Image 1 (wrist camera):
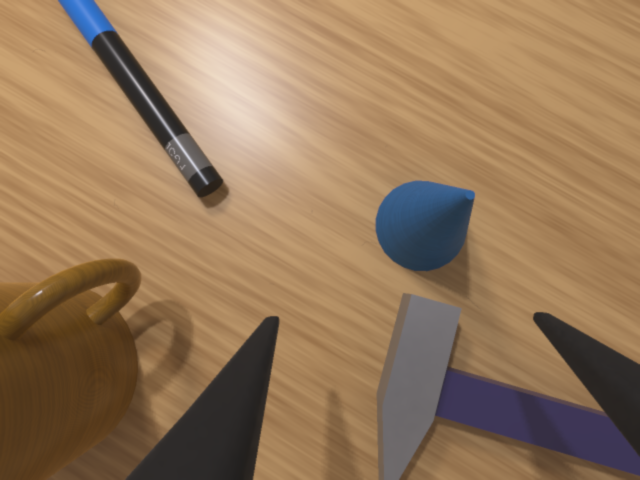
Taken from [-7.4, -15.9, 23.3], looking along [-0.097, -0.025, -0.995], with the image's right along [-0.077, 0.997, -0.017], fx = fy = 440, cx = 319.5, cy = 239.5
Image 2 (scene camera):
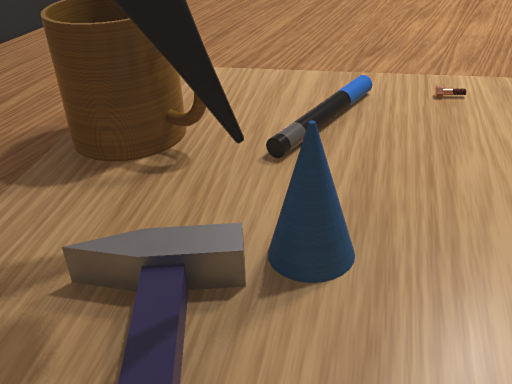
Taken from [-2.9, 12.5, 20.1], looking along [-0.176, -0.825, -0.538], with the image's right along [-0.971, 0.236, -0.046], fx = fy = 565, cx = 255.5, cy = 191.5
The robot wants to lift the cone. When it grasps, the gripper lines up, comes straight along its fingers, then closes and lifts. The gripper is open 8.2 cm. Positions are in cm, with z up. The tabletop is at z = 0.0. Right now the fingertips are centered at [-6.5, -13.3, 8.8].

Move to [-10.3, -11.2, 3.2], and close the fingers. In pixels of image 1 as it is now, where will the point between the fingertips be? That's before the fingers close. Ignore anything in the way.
[434, 227]

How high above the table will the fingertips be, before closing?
3.2 cm

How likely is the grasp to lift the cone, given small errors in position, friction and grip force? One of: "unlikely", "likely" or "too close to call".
too close to call
